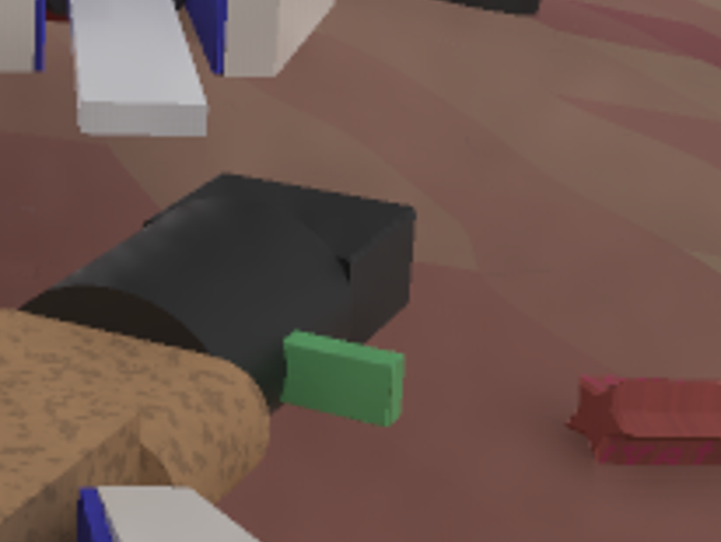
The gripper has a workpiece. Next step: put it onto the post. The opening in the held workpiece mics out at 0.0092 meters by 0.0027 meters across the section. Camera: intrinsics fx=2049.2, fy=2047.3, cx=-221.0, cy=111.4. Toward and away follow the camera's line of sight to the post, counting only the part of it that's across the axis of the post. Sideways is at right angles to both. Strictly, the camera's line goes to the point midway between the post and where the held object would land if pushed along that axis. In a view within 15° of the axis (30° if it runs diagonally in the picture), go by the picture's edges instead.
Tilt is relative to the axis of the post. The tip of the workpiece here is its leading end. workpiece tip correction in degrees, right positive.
-26.9

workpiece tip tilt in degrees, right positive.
26.9

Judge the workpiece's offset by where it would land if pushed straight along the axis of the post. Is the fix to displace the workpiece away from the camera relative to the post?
No

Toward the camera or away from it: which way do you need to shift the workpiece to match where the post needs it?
Toward

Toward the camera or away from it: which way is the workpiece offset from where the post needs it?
Away

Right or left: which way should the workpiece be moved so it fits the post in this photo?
left

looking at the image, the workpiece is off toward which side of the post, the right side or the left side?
the right side
